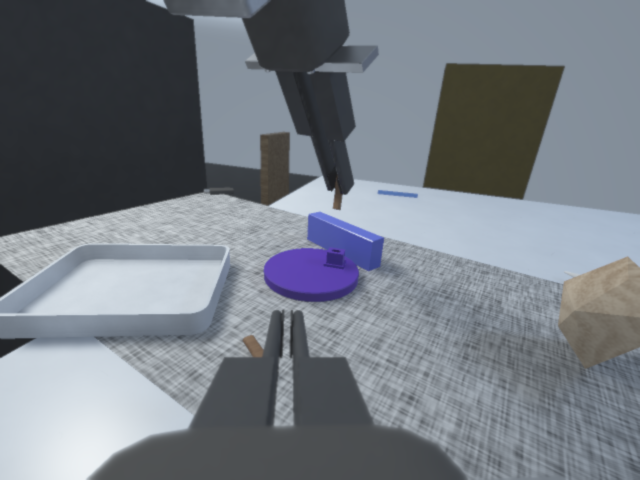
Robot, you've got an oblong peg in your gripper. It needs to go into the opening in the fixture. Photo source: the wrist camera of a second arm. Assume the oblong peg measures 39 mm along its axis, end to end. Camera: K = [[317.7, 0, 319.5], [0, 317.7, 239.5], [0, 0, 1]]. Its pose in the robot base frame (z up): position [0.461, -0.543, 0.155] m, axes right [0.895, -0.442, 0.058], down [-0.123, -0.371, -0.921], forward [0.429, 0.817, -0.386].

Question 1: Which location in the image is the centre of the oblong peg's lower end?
(336, 209)

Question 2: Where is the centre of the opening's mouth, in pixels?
(336, 250)

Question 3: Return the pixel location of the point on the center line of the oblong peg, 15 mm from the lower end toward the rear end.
(338, 193)

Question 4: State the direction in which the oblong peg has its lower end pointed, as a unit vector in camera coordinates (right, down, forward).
[-0.11, 0.96, 0.26]

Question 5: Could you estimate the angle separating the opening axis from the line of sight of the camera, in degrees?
66 deg

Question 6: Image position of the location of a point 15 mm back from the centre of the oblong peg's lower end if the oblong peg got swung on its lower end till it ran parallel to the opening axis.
(337, 193)

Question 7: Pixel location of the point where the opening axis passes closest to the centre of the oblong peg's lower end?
(339, 209)

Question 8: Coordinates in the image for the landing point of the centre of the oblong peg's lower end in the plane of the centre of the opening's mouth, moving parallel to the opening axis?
(333, 250)

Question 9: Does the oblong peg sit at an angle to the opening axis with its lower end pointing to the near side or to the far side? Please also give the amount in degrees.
Unclear from this view: probably between 30 deg to the near side and 0 deg. A closer look or another angle would help.

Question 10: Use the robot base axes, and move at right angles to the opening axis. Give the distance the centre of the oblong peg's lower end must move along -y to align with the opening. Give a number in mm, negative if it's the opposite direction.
1

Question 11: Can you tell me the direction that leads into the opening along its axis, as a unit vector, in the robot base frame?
[0.00, 0.00, -1.00]

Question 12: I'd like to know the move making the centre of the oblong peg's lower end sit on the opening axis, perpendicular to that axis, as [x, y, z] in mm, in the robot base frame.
[2.7, -1.3, 0.0]

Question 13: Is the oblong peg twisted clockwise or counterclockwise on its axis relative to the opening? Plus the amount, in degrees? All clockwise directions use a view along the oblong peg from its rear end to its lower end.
Can't tell exactly from this view: somewhere between 34 deg clockwise and 18 deg counterclockwise. A closer look or another angle would help.

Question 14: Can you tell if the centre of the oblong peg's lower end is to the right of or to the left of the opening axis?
left

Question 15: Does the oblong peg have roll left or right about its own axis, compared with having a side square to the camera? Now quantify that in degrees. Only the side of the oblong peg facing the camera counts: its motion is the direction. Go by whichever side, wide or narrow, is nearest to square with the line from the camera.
Hard to tell from this view: somewhere between 72 deg left and 21 deg left. A closer look or another angle would help.

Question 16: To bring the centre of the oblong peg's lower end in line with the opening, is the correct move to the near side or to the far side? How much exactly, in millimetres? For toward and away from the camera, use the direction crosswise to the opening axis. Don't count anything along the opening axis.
Unclear from this view: probably between 7 mm to the near side and 4 mm to the far side. A closer look or another angle would help.
